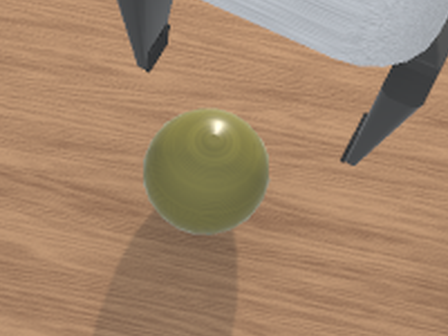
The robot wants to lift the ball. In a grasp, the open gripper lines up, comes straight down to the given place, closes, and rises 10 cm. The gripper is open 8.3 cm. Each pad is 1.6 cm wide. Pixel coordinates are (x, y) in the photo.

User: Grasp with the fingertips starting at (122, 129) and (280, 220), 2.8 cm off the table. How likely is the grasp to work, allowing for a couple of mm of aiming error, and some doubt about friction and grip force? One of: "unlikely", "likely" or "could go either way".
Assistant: likely
